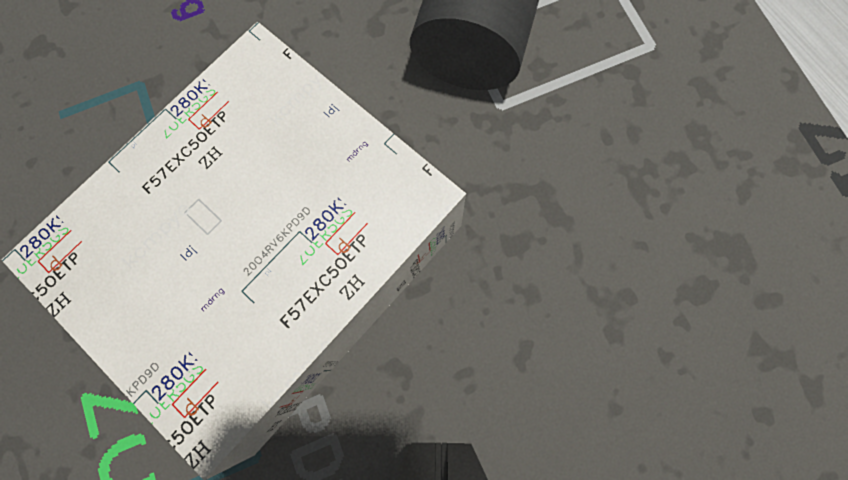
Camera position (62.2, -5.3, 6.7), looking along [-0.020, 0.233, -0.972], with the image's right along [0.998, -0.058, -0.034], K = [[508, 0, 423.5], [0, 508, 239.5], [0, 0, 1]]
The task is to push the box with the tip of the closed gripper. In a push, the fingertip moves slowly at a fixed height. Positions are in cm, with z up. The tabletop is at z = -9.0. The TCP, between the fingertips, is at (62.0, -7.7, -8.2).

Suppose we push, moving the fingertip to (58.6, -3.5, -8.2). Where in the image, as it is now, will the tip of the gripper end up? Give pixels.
(315, 305)

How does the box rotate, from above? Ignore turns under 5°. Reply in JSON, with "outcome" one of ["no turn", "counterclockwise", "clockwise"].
{"outcome": "no turn"}

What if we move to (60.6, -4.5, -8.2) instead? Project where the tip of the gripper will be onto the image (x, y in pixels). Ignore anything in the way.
(385, 335)
